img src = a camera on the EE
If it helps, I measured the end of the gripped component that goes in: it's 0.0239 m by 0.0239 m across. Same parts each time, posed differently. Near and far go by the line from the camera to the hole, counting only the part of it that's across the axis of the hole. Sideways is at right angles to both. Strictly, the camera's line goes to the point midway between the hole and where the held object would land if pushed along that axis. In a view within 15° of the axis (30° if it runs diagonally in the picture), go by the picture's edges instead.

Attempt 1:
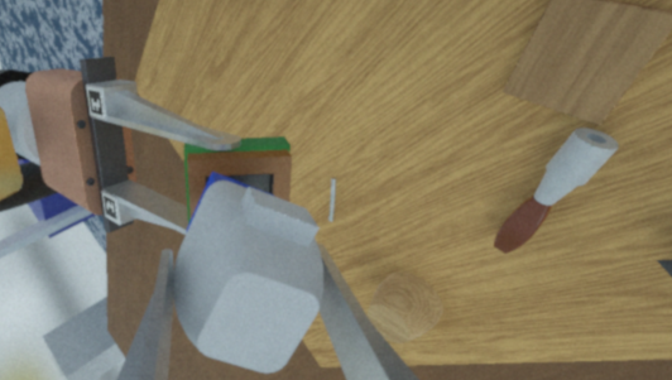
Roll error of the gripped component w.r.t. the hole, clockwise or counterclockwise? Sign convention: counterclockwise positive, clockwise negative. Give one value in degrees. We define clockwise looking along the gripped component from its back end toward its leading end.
-25.0
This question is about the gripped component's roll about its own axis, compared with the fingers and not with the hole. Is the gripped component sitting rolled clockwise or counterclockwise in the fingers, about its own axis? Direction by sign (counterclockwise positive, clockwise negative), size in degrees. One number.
-24.9
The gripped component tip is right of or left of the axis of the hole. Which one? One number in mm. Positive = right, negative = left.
-4
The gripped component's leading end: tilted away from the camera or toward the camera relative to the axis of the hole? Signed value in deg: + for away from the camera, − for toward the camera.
0.9
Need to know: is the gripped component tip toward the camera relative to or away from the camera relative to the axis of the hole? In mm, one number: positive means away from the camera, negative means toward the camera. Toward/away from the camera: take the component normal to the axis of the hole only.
-5
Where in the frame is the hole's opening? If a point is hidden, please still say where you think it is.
(239, 206)
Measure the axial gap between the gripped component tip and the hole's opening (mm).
12

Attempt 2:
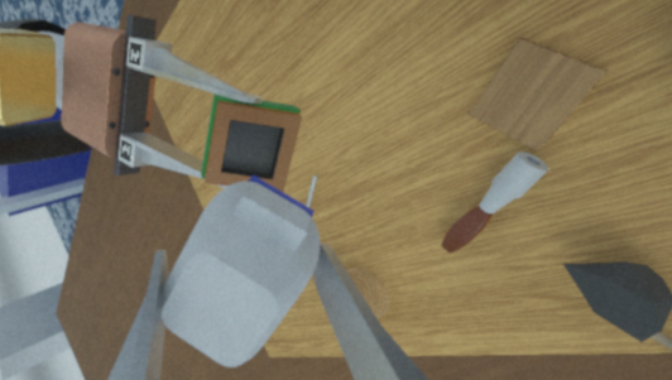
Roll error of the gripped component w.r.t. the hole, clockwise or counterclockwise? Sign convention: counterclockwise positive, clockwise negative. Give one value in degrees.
-16.5
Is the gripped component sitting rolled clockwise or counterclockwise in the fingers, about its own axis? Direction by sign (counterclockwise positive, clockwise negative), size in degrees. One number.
-28.6
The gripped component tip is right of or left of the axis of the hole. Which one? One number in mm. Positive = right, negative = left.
-5
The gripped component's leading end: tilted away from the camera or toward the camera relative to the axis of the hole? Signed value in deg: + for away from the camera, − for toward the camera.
12.4
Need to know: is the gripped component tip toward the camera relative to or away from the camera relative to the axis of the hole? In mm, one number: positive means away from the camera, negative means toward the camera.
8
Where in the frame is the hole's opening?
(252, 150)
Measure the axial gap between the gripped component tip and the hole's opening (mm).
54

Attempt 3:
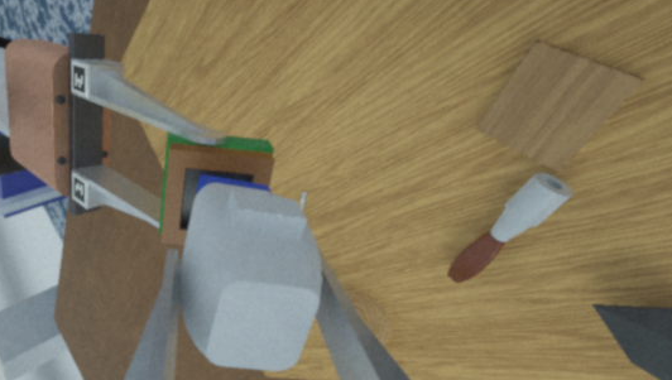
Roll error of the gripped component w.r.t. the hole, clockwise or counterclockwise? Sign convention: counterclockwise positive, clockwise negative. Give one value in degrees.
-4.8
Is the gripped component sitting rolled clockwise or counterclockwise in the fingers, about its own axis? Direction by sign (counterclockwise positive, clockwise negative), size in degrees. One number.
-13.6
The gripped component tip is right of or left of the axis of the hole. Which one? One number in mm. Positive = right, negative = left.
4
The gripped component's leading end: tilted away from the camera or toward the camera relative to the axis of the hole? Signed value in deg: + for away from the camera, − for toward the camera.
-0.7
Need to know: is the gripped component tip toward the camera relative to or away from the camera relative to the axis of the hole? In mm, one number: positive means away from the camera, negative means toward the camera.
-2
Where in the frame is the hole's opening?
(215, 202)
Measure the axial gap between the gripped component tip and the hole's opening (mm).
10

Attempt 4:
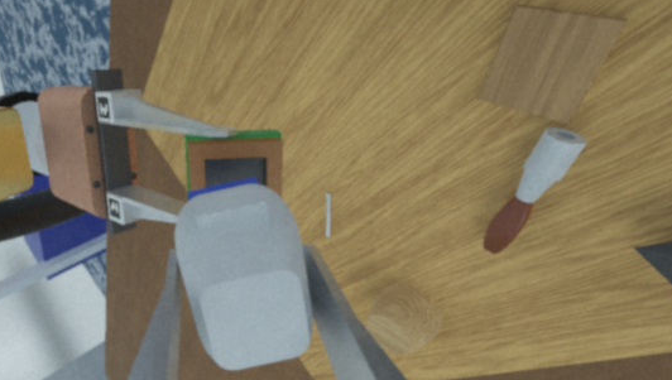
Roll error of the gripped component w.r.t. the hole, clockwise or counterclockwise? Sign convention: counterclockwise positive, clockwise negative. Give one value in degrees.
10.3
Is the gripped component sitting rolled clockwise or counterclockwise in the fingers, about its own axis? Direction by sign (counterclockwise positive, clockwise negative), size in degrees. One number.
10.2
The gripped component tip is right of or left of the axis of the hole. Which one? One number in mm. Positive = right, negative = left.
-6
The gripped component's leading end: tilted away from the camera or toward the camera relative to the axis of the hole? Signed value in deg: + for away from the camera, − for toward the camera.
-3.5
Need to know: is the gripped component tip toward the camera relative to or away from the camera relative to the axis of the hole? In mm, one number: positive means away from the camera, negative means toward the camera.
0
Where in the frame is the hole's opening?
(236, 188)
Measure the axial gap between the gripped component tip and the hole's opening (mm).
27

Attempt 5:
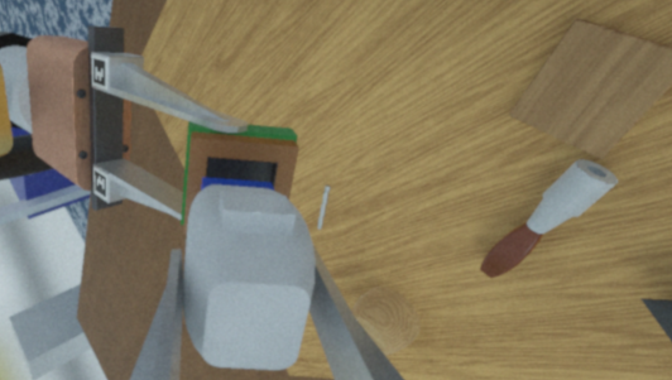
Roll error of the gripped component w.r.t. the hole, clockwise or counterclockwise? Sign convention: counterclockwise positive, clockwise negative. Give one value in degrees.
0.1
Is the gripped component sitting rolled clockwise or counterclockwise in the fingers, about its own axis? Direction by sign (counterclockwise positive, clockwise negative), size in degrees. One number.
-7.1
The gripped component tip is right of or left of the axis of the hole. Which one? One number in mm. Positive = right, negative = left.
-3
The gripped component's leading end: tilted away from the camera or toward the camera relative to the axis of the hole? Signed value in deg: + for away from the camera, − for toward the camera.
-0.2
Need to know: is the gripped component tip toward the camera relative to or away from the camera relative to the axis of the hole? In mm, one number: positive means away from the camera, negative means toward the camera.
2
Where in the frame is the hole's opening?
(238, 192)
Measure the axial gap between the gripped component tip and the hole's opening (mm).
9

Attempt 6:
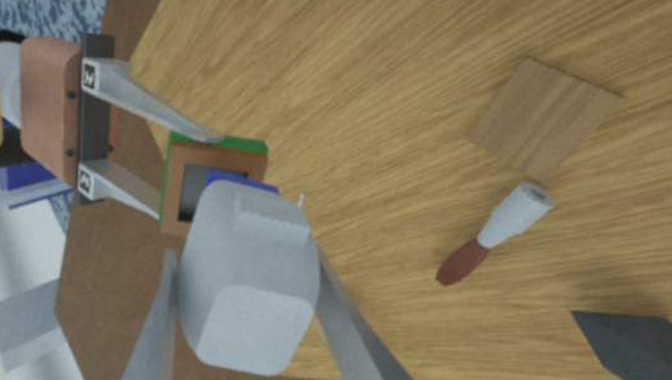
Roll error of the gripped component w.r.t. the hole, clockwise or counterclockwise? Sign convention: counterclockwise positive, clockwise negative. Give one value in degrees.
-7.2
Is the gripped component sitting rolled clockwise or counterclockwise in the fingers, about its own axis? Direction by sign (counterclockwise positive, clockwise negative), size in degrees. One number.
-17.9
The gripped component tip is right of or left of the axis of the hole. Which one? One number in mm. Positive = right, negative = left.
8
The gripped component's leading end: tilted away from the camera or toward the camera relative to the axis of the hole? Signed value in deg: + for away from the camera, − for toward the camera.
-2.4
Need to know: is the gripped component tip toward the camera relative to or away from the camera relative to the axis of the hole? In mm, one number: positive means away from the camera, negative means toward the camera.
-5
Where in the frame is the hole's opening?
(212, 197)
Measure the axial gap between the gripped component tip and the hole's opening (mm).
21

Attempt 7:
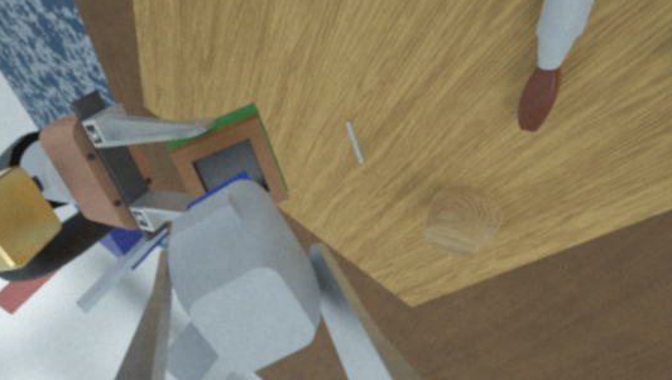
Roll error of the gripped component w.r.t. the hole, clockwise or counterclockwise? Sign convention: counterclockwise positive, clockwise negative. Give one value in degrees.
9.4
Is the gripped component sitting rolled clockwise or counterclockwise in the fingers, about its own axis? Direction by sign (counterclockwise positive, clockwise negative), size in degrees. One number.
30.6
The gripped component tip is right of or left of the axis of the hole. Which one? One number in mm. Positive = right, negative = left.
-2
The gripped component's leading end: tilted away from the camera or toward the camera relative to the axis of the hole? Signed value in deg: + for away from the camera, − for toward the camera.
2.5
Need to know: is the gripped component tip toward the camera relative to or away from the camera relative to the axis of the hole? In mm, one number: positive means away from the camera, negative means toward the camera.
2
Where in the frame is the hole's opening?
(231, 177)
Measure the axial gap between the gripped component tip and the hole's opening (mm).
30

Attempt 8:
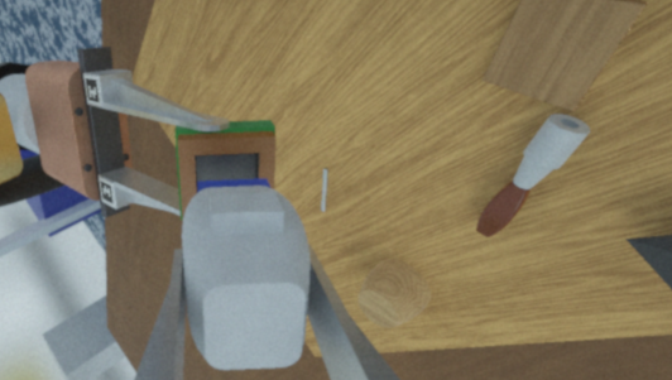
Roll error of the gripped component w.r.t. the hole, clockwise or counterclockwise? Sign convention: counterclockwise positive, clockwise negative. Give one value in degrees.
0.0
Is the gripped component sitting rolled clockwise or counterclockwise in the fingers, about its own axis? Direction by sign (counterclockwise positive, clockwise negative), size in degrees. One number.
0.0
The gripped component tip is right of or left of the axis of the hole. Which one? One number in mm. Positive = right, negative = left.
0
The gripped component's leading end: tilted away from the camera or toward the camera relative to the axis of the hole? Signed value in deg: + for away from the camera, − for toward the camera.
0.0
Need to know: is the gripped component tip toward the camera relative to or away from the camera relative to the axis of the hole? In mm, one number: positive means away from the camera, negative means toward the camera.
0
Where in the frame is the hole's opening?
(227, 184)
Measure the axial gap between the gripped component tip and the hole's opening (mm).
24
